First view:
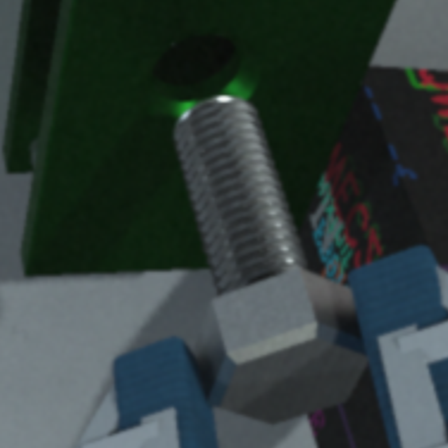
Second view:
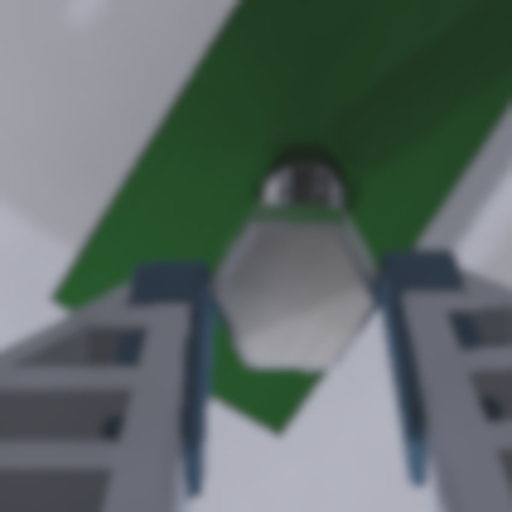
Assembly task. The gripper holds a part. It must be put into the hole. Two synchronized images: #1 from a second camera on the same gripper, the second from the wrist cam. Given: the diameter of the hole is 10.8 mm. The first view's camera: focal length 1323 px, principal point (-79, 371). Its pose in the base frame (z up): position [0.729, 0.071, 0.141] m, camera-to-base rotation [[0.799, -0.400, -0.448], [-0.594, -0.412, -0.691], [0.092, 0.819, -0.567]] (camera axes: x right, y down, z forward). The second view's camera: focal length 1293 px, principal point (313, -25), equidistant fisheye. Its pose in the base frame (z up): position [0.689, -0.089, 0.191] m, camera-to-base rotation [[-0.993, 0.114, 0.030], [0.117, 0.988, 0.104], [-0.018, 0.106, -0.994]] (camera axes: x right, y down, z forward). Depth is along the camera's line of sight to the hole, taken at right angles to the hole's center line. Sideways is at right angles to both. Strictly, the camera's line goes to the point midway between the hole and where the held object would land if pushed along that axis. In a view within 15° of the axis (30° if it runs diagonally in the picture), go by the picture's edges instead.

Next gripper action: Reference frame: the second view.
It's lined up and straight, so guide it straight in.
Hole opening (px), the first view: (200, 80)
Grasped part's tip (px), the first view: (214, 124)
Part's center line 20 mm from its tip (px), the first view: (254, 256)
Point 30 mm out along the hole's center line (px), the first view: (258, 274)
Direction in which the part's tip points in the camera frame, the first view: [-0.09, -0.82, 0.57]
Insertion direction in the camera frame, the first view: [-0.09, -0.82, 0.57]
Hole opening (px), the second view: (306, 184)
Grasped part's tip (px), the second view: (303, 199)
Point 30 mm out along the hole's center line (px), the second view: (299, 255)
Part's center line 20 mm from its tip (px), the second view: (299, 248)
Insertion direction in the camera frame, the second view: [0.02, -0.11, 0.99]
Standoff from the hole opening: 7.5 mm
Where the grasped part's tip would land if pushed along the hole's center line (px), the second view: (305, 184)
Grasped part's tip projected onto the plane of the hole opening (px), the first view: (201, 80)
